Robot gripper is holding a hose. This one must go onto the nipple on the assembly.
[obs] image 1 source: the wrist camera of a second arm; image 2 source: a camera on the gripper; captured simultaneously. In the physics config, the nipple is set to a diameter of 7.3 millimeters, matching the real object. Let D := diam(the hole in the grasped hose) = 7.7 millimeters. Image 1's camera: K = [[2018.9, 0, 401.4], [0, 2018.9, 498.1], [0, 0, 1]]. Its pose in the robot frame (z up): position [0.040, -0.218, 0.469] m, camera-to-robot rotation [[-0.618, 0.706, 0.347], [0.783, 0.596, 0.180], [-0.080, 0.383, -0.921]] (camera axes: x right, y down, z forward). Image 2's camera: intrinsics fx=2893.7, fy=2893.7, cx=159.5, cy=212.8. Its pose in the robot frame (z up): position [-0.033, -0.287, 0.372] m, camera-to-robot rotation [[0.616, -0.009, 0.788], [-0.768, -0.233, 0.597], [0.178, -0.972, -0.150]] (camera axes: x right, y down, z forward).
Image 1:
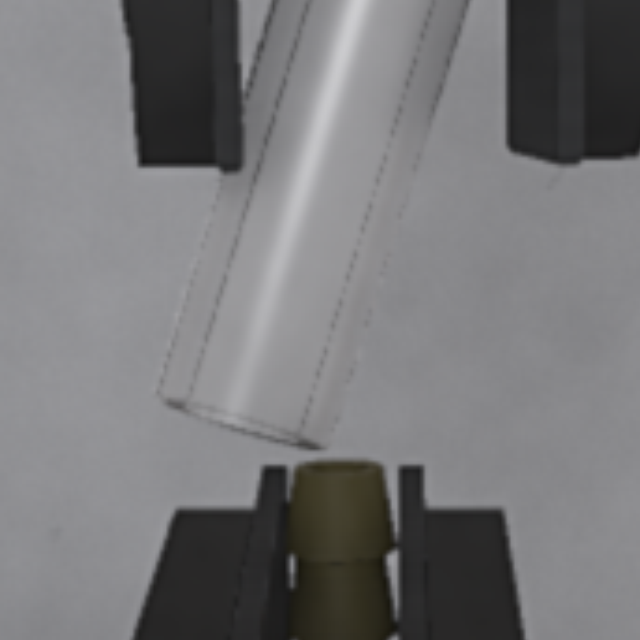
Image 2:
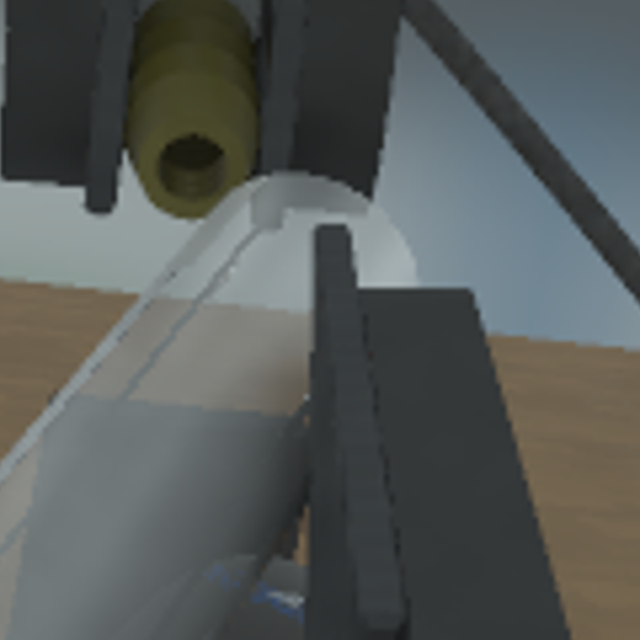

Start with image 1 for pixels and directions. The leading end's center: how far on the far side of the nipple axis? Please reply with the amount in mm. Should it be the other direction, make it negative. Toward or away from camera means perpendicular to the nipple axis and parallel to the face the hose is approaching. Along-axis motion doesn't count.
5
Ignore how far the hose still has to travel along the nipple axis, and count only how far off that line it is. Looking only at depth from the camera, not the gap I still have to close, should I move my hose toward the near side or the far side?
Toward the near side.
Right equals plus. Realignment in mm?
6 mm
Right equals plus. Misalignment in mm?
-6 mm
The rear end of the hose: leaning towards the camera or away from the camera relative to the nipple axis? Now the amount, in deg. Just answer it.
5° away
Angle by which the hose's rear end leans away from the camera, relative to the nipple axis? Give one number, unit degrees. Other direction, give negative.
5
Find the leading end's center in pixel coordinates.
(241,424)
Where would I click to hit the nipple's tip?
(338,467)
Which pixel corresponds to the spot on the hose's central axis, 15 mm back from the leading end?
(310,199)
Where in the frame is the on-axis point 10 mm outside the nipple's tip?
(335,307)
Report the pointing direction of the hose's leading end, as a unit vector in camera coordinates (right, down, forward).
[-0.30, 0.95, 0.10]
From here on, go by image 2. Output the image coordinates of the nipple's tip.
(192,168)
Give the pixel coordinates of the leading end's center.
(307,279)
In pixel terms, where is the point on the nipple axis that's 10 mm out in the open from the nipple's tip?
(192,234)
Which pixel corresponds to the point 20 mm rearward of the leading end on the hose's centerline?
(179,455)
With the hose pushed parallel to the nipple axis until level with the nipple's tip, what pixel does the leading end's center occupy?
(305,265)
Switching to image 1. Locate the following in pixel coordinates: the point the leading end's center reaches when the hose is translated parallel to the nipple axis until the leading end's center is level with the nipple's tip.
(242,454)
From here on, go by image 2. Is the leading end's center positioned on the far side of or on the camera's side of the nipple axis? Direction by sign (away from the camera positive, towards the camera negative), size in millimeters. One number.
6
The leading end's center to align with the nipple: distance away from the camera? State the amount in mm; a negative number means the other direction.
-6
